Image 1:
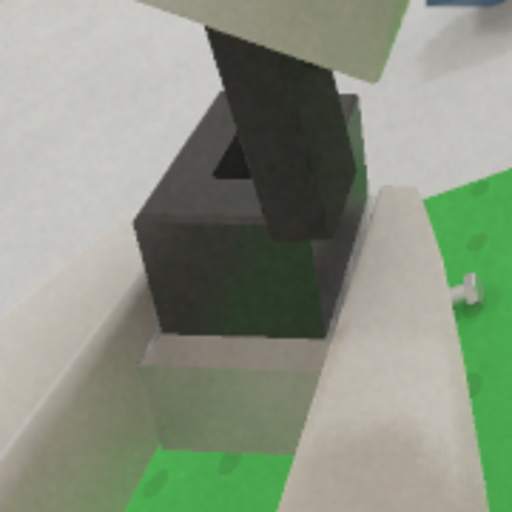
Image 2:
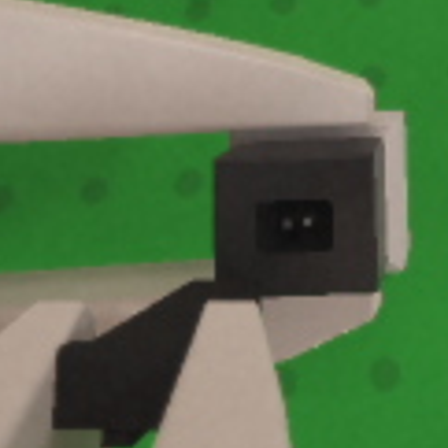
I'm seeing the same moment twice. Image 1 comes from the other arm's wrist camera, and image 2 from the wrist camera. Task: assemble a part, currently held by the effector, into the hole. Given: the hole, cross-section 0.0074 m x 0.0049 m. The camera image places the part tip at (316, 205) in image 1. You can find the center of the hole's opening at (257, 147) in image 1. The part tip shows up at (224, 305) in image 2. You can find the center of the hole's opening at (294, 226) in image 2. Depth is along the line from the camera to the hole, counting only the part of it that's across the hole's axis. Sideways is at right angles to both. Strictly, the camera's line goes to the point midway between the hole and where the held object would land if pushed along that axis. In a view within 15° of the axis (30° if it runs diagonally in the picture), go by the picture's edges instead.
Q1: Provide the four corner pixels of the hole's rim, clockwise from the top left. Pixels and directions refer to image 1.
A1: (245, 117), (300, 118), (271, 180), (209, 178)
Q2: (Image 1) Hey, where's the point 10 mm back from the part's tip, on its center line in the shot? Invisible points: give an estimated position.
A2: (285, 93)
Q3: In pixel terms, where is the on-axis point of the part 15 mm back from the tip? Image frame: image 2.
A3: (176, 343)
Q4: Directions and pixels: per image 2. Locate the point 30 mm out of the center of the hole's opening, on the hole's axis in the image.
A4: (211, 333)
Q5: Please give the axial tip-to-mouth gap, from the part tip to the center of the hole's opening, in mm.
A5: 0.4
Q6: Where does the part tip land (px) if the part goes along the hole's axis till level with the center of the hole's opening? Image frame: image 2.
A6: (225, 303)
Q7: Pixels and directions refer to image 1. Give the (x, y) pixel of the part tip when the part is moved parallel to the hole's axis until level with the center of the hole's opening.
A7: (317, 209)
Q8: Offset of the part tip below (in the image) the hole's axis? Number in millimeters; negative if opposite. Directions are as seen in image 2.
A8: 7.1
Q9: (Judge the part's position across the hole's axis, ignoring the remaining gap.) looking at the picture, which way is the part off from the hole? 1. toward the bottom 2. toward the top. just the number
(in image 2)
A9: 1
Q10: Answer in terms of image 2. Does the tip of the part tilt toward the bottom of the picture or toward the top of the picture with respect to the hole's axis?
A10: down
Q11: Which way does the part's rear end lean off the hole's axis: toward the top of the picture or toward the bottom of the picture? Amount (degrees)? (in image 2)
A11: 6° up
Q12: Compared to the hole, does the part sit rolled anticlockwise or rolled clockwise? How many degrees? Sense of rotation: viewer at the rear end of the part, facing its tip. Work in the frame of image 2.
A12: 2° clockwise
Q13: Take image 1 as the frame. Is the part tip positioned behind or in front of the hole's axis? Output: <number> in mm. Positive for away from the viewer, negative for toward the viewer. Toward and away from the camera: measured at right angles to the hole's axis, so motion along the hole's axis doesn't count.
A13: -8.8
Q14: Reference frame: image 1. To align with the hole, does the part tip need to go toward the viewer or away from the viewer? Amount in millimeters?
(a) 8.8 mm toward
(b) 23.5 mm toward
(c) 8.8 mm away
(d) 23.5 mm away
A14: c
